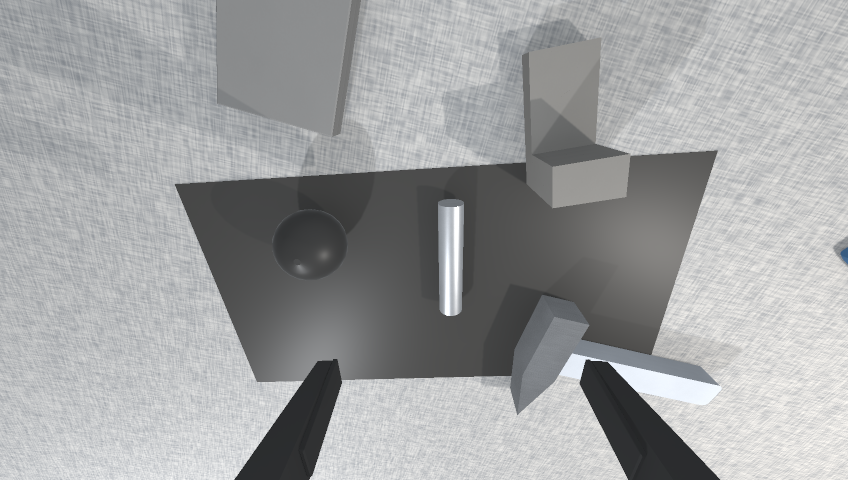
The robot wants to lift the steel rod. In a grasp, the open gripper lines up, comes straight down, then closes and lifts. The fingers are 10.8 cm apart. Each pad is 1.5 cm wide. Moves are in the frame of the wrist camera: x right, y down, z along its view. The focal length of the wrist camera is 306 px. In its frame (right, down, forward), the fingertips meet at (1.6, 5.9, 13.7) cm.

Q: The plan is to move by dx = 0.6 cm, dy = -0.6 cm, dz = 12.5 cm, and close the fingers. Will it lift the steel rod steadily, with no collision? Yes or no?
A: Yes

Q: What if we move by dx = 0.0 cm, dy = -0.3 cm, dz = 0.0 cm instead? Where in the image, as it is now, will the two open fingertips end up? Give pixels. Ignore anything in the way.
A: (340, 363) and (581, 364)

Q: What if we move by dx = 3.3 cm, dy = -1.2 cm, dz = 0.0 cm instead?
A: (412, 344) and (656, 344)

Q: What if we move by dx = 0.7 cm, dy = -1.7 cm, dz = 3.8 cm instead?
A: (369, 312) and (559, 311)

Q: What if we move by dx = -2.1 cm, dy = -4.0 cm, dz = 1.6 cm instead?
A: (306, 277) and (522, 276)

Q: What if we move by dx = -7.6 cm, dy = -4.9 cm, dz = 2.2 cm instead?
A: (207, 260) and (411, 258)

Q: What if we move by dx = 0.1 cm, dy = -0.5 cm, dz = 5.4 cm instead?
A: (364, 326) and (538, 326)

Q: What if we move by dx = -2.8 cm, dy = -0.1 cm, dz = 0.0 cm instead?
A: (278, 368) and (518, 369)

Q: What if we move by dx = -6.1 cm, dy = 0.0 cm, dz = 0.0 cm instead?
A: (207, 370) and (444, 371)
